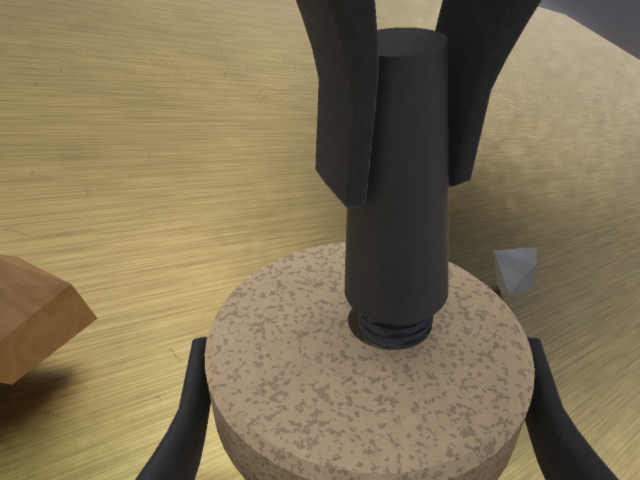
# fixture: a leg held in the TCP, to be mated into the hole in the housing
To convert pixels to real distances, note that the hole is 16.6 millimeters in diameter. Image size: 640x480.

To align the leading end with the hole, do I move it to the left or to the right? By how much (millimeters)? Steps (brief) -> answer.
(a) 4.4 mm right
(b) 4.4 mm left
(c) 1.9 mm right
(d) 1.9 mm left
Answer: Leading end at (395, 323), hole at (386, 320)
Gap along the axis ≈ 0.6 mm
Pushed straight in, it lands at (395, 325)
Its miss has a component of 8.9 px to the right
Scale that way ≈ 4.72 px/mm
Offset = 8.9 / 4.72 = 1.9 mm
Answer: d
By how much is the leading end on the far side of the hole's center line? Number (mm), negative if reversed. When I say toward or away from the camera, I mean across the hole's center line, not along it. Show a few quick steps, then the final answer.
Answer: Leading end at (395, 323), hole at (386, 320)
Gap along the axis ≈ 0.6 mm
Pushed straight in, it lands at (395, 325)
Its miss has a component of 3.9 px nearer to the camera
Scale that way ≈ 3.3 px/mm
Offset = 3.9 / 3.3 = 1.2 mm
Answer: -1.2
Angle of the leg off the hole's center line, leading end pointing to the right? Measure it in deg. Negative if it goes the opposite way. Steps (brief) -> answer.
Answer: Leading end at (395, 323)
50 mm back along its center line: (398, 98)
If it were straight, that would be at (419, 97)
The difference has a component of 20.6 px to the left
At about 6.35 px/mm, that's 20.6 / 6.35 = 3.2 mm
Its back end leans asin(3.2 / 50) = 4° that way, so its leading end points to the right
Answer: 4
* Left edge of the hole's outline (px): (348, 316)
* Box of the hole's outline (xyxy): [348, 295, 425, 349]
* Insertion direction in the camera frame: [0.00, 0.81, 0.59]
